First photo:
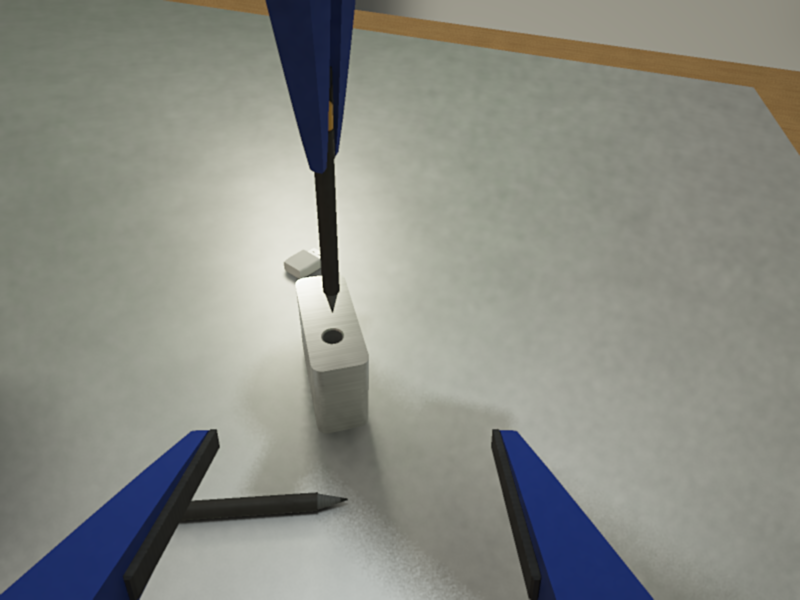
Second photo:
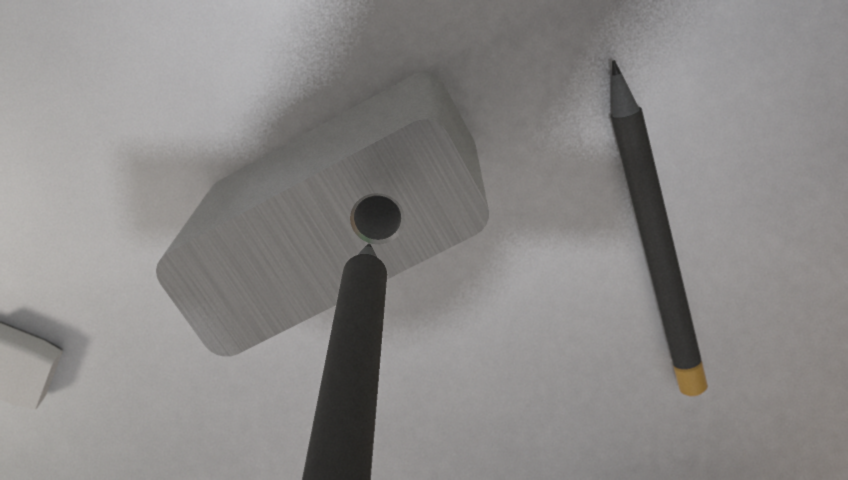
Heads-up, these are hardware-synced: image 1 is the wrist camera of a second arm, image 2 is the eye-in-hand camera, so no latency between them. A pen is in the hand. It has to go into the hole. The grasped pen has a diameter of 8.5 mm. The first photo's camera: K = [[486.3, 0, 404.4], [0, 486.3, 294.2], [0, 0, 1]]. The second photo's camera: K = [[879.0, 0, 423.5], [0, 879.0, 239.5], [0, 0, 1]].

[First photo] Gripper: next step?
Move the pen 0.8 mm towards the camera. Then push it straight in.
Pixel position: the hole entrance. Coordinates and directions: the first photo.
(332, 335)
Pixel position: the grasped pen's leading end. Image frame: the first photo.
(332, 312)
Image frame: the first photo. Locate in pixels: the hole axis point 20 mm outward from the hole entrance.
(331, 307)
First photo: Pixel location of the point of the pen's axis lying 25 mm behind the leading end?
(330, 273)
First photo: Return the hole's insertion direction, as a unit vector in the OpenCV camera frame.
[-0.06, 0.76, 0.65]
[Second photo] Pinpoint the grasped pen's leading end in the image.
(368, 245)
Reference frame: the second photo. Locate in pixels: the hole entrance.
(377, 219)
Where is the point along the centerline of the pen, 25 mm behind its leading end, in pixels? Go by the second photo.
(361, 297)
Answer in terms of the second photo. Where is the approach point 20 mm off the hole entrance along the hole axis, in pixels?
(372, 253)
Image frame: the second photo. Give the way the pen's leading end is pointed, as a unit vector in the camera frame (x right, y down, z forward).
[-0.01, -0.37, 0.93]
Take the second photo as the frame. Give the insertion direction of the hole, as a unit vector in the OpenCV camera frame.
[0.00, -0.37, 0.93]
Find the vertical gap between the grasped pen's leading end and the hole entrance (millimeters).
16.2
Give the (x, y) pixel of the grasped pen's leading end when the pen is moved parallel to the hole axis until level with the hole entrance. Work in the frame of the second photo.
(373, 218)
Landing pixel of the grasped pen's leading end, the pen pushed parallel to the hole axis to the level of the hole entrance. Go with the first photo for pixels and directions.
(333, 334)
